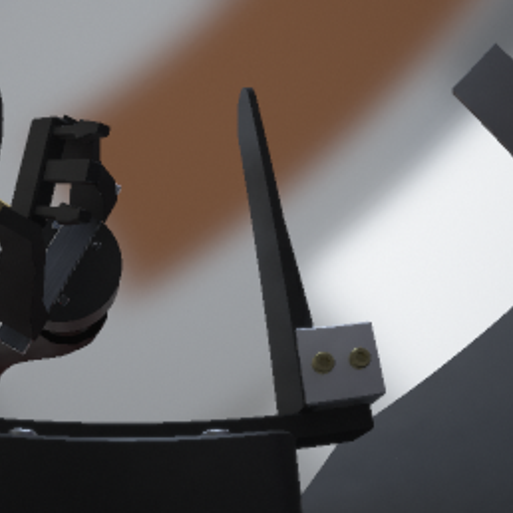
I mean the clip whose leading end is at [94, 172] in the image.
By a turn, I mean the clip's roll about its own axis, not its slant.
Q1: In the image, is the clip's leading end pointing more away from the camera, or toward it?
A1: toward
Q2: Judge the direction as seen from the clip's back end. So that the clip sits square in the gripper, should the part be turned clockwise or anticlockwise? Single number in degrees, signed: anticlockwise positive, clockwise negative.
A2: +22.5
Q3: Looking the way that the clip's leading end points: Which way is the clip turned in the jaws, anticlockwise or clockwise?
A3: clockwise
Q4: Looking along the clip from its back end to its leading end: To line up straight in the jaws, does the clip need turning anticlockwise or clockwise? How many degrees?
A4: anticlockwise, 22.5°
